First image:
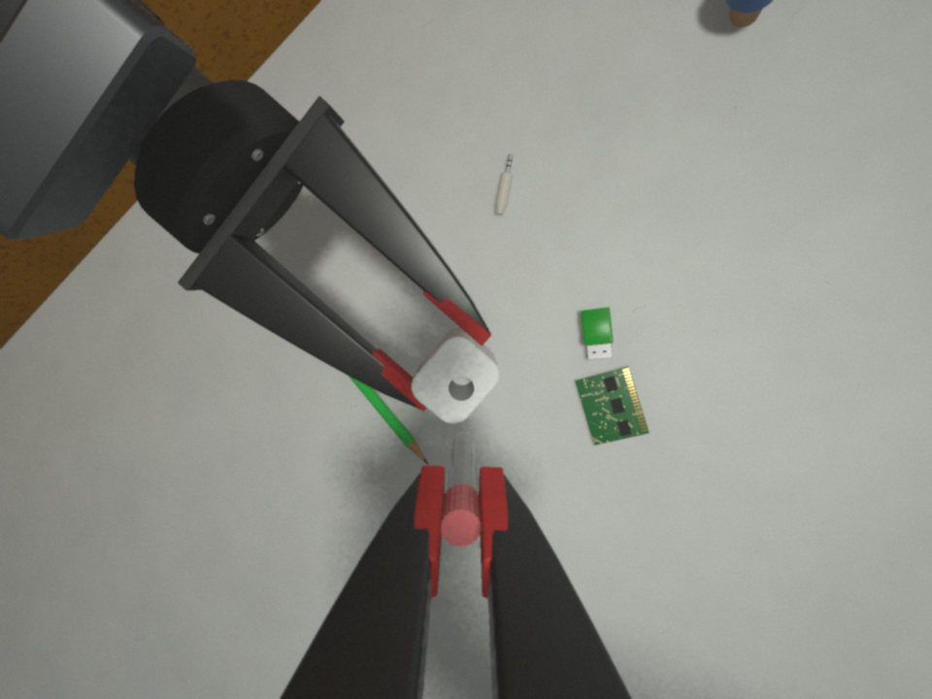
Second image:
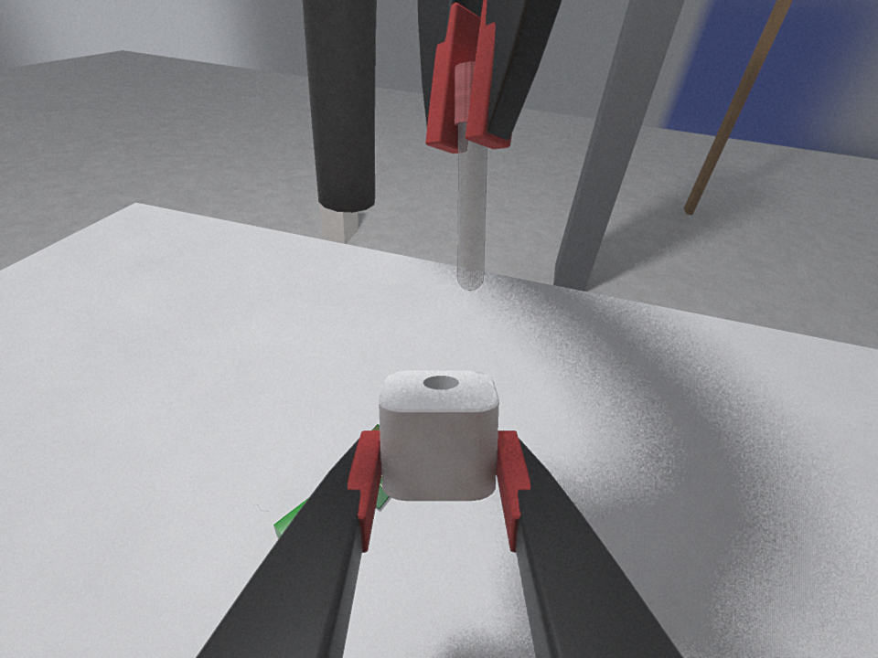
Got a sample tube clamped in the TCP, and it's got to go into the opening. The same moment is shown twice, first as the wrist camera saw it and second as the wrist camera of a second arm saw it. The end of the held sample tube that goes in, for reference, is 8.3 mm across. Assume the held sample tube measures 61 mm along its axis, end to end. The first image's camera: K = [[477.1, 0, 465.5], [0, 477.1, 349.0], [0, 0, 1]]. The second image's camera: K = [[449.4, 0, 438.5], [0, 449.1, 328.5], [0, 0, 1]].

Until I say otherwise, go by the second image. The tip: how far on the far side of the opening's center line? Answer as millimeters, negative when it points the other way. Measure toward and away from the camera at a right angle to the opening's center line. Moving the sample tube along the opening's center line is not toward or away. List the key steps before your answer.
The second image: tip at (470,290), opening at (441,382)
The first image: tip at (462,439), opening at (461,388)
Let g be the gap along the axis, d the offset away from the second image's camera, and s the offset to the right in the second image
s ≈ 8.7 mm
In the second image it looks 28.2 mm out along the axis: 0.92 g + 0.39 d - 0.01 s = 28.2
In the first image it looks 1.4 mm across the axis (right is positive): 0.76 d - 0.66 s = 1.4
Solving: g = 26.8 mm, d = 9.4 mm
Answer: 9.4
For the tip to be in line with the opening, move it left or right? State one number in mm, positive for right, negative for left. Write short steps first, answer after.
Tip at (470,290), opening at (441,382)
Gap along the axis ≈ 26.8 mm
Pushed straight in, it lands at (468,371)
Its miss has a component of 27.5 px right
Scale that way ≈ 3.17 px/mm
Offset = 27.5 / 3.17 = 8.7 mm
Answer: -8.7
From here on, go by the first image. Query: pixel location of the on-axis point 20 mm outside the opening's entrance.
(460,401)
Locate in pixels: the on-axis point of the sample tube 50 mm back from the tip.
(461,505)
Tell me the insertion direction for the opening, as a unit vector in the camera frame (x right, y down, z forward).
[0.00, -0.18, 0.98]
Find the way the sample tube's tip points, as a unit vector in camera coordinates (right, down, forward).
[0.00, -0.18, 0.98]
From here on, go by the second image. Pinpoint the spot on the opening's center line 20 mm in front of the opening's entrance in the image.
(441,319)
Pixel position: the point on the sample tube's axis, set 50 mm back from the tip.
(473,112)
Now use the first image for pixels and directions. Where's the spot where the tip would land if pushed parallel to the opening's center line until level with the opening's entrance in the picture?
(463,416)
